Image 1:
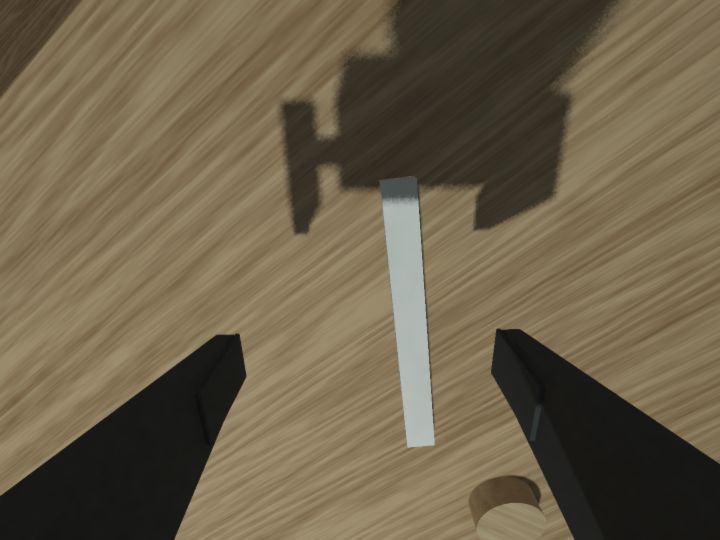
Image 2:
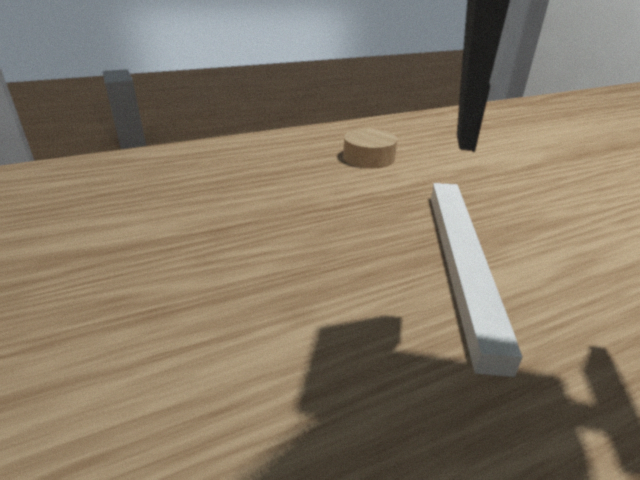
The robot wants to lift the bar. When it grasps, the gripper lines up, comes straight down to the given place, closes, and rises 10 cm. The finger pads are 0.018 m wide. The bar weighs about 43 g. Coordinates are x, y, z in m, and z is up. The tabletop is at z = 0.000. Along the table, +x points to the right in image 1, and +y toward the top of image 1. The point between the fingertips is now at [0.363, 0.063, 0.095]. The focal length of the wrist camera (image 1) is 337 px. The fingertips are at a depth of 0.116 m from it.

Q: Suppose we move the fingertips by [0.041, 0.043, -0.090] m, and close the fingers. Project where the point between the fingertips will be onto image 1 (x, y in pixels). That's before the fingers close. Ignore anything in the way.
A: [440, 193]

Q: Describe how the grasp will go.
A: It's held firmly, and lifts cleanly.

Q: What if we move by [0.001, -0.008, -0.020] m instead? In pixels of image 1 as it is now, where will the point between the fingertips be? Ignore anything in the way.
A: [369, 343]

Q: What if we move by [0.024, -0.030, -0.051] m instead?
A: [412, 346]
